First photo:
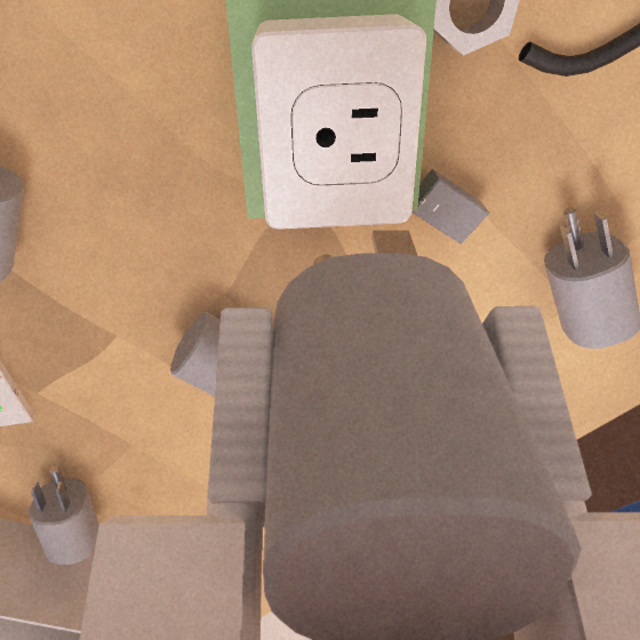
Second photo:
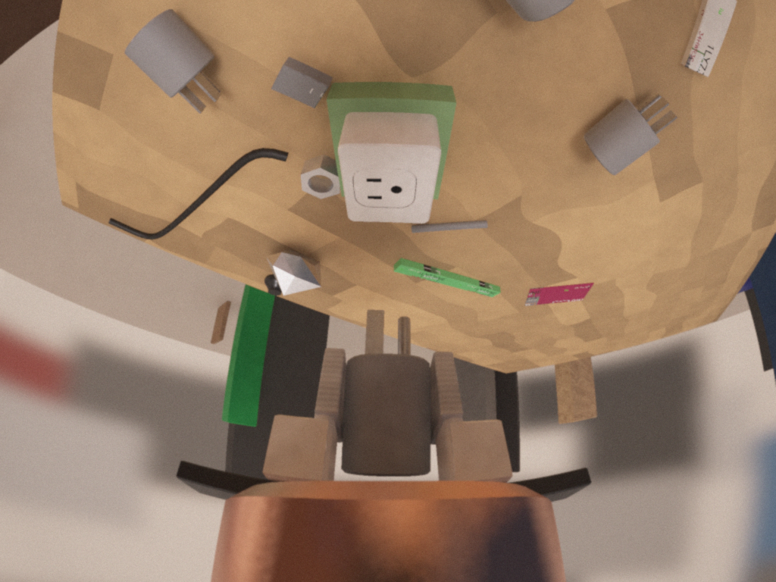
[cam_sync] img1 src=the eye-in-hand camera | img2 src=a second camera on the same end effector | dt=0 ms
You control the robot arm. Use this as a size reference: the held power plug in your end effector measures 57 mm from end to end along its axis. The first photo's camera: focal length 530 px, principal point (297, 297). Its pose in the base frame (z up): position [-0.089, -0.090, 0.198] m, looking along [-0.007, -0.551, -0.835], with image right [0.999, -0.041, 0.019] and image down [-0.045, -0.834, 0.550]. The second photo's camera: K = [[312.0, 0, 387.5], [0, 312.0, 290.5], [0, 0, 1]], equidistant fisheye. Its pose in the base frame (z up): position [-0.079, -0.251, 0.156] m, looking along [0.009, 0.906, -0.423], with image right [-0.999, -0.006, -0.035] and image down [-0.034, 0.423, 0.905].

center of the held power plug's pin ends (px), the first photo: (358, 263)
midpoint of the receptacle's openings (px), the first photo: (346, 136)
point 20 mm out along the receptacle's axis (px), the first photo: (353, 160)
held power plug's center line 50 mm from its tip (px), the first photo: (404, 521)
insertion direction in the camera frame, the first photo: [-0.02, -0.55, 0.83]
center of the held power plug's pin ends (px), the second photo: (388, 317)
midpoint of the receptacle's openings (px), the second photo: (384, 189)
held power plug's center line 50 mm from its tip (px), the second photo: (386, 452)
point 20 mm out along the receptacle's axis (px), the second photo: (382, 220)
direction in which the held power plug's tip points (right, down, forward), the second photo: [0.02, -0.88, 0.48]
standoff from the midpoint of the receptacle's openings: 68.3 mm
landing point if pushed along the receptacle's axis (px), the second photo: (393, 186)
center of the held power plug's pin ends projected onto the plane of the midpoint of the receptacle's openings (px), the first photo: (330, 146)
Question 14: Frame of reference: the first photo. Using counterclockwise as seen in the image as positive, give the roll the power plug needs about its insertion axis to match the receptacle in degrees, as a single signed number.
2
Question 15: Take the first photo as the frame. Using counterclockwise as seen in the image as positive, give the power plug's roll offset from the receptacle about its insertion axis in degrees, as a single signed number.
-2
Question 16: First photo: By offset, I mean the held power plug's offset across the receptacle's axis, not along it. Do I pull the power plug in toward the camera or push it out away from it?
Pull it in toward the camera, 1.2 mm.
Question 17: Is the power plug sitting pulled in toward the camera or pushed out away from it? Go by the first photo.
Pushed out away from the camera, 1.2 mm.
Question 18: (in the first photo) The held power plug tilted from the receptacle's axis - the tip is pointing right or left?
right
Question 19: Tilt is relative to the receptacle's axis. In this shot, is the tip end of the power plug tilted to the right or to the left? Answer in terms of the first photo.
It's tilted to the right.
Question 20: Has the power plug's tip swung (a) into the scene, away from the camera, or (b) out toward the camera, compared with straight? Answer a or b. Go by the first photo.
b
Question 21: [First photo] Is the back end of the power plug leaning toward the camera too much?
No
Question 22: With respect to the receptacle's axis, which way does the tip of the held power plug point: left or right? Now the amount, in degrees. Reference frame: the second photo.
left, 1°
